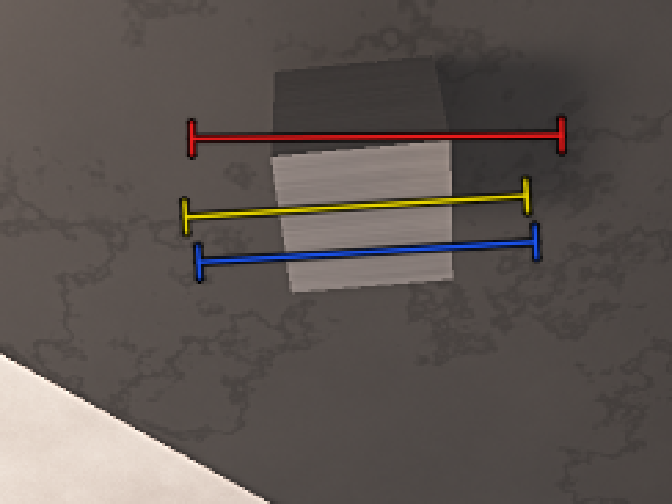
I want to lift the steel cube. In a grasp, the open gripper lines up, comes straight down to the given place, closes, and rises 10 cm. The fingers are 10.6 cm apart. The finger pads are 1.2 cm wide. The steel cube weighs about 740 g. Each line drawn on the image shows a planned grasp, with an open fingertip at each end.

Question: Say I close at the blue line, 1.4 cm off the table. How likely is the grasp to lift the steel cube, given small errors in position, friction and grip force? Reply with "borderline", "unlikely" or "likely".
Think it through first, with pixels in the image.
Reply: Open fingertips: (198, 262) and (535, 241)
Way in: clear.
Between the pads: nothing. They close 0.5 cm to the side of it.
Answer: unlikely
